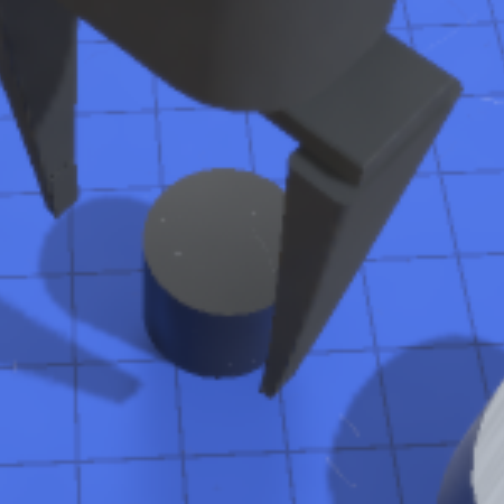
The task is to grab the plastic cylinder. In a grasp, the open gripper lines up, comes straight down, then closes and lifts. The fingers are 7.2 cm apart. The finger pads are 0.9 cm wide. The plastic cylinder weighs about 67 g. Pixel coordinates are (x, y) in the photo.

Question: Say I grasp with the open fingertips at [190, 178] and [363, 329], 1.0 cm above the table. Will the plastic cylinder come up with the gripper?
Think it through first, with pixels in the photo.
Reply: Way in: clear.
The fingers overlap it by 3.5 cm from their tips.
They meet a corner or a slope.
That's too steep for friction to hold.
Answer: No.
